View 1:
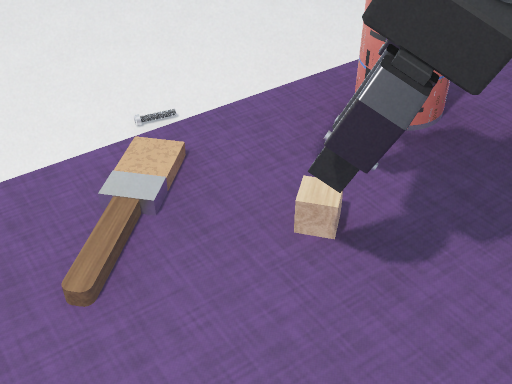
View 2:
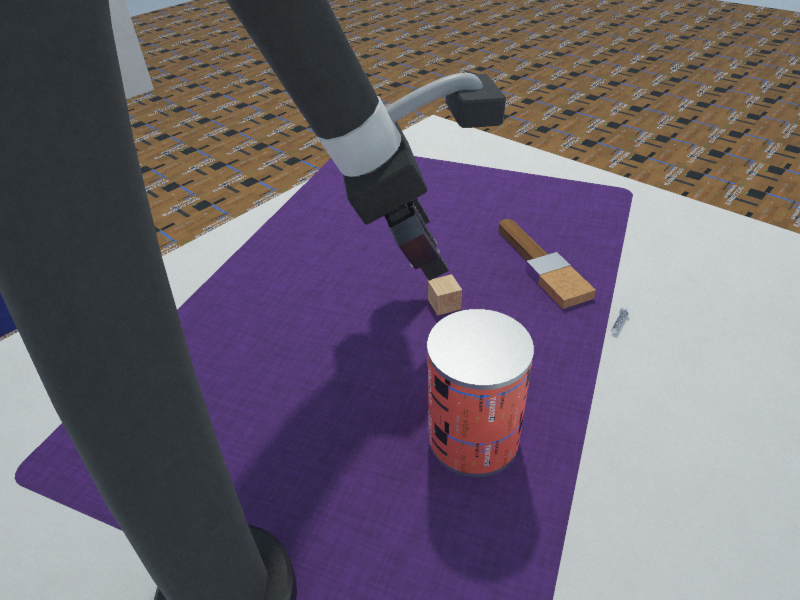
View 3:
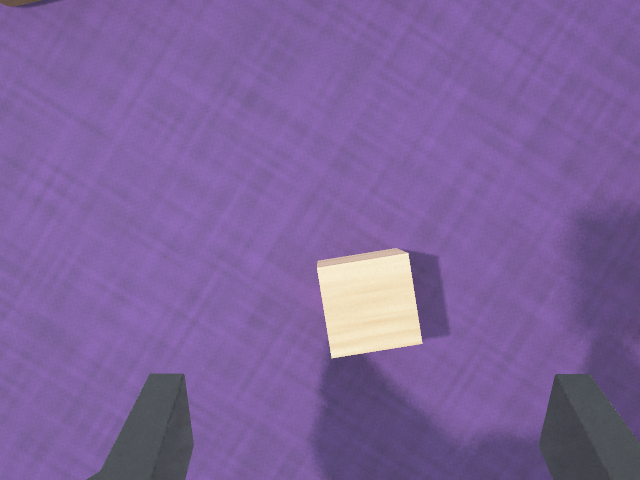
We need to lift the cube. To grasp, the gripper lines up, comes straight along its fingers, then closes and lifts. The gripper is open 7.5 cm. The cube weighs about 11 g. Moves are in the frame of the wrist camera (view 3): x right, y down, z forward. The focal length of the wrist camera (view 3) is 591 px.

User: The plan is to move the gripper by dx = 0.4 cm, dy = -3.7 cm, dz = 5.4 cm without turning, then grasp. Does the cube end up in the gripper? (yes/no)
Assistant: yes
